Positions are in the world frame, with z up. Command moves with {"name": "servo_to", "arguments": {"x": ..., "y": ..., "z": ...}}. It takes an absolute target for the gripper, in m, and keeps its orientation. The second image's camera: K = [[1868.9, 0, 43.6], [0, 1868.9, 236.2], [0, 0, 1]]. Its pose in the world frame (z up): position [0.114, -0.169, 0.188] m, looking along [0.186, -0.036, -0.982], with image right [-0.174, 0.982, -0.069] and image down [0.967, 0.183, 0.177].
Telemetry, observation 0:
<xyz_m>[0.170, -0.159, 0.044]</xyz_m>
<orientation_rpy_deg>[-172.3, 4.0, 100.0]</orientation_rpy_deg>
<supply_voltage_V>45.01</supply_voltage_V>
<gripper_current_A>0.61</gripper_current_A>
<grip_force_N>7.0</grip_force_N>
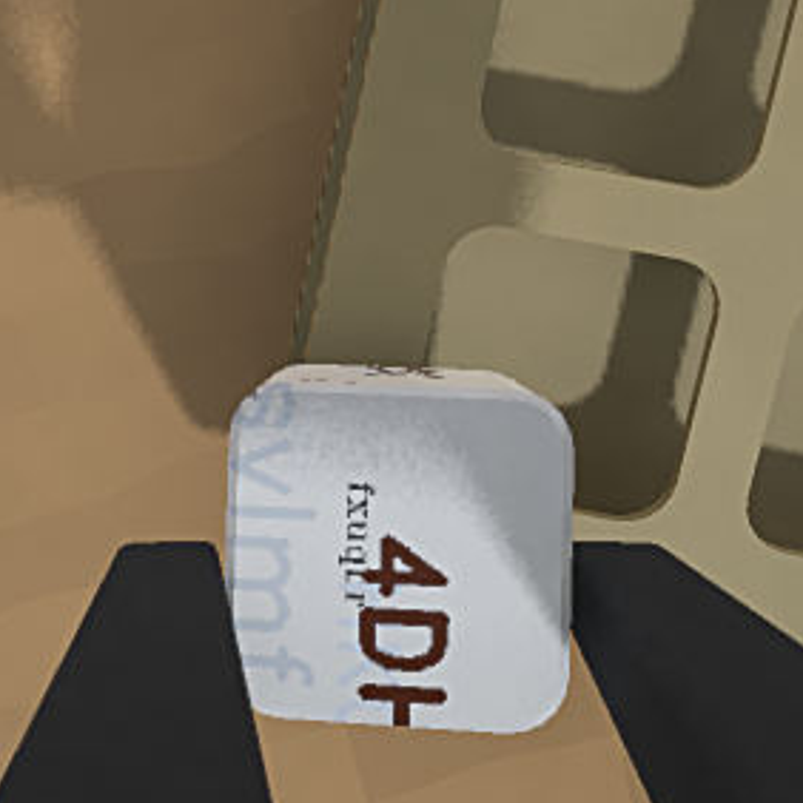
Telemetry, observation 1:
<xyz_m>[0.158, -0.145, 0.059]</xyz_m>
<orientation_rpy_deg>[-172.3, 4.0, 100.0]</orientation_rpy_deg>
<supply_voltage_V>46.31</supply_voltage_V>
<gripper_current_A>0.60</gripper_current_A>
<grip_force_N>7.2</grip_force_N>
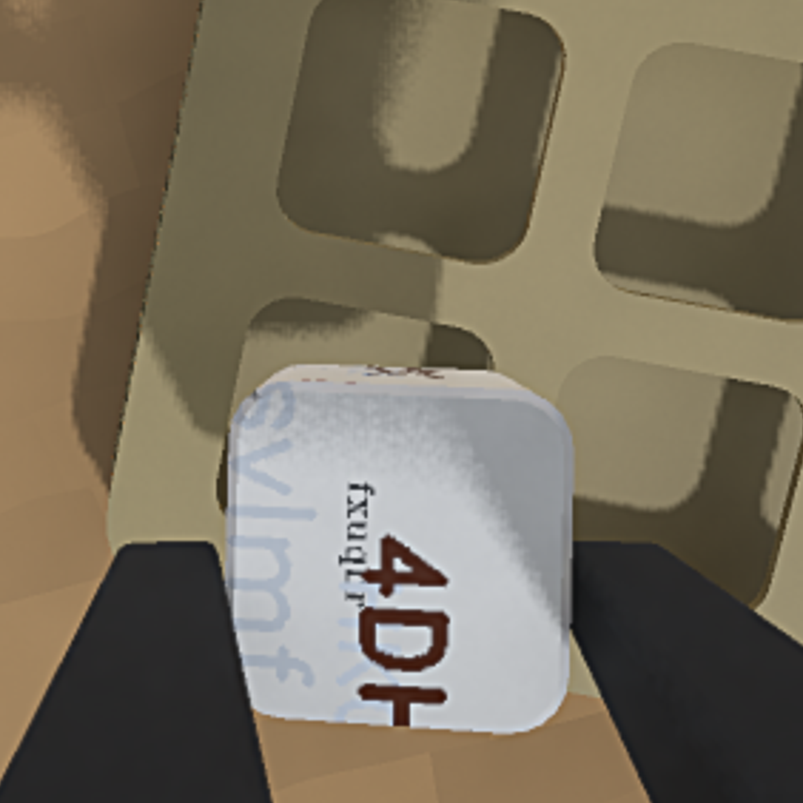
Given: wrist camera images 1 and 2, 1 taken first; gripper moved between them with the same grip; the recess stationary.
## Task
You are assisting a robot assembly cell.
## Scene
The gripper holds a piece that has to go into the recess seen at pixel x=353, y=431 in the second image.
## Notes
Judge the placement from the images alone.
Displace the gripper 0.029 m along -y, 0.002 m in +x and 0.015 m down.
{"name": "servo_to", "arguments": {"x": 0.160, "y": -0.174, "z": 0.044}}
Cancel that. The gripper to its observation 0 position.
{"name": "servo_to", "arguments": {"x": 0.170, "y": -0.159, "z": 0.044}}
